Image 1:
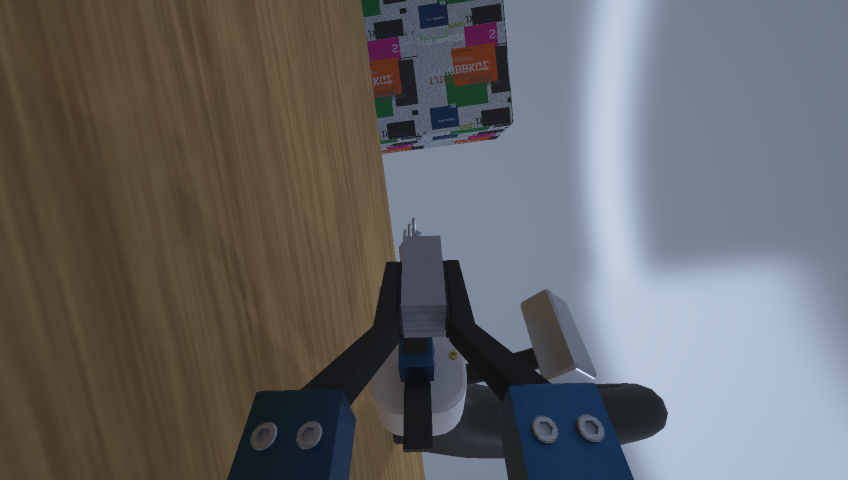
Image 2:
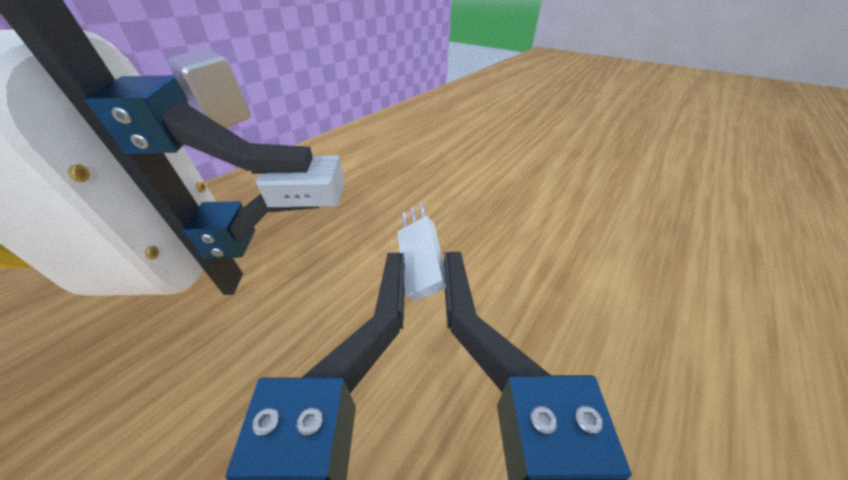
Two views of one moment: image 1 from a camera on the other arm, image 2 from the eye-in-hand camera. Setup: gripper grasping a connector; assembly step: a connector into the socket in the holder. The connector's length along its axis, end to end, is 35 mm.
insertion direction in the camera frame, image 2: [0.00, -0.73, 0.69]
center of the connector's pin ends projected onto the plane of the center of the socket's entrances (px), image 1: (409, 220)
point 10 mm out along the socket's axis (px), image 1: (422, 320)
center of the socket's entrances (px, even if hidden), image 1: (421, 302)
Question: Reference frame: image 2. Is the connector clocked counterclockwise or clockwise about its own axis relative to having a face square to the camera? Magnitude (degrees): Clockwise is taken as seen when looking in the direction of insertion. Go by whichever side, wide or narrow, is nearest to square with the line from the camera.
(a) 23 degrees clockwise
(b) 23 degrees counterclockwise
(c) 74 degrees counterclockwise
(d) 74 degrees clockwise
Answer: b
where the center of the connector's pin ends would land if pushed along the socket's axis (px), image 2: (412, 204)
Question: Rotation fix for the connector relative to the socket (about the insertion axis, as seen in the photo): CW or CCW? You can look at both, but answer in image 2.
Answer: CW
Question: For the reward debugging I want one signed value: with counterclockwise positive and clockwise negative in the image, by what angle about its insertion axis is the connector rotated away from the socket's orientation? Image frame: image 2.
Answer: 30°
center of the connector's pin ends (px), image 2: (412, 208)
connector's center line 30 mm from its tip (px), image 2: (424, 277)
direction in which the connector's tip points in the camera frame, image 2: [-0.14, -0.72, 0.68]
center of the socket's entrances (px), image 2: (297, 197)
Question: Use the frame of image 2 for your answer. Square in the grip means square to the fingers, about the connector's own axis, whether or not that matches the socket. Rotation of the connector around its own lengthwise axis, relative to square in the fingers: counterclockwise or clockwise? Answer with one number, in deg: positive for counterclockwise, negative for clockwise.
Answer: 29
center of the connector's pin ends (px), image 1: (409, 224)
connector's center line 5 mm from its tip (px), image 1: (409, 232)
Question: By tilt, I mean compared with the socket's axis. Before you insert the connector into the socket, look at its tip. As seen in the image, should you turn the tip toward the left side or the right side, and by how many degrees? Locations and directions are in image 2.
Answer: The right side, 8 degrees
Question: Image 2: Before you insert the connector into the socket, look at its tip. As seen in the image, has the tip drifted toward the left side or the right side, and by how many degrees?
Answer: The left side, 8 degrees
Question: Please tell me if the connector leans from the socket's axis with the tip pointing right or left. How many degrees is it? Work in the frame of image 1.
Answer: 0 degrees
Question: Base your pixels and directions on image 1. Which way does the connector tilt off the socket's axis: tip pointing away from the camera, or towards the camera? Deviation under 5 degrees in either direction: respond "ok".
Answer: towards
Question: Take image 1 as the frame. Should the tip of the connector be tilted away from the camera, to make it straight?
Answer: Yes
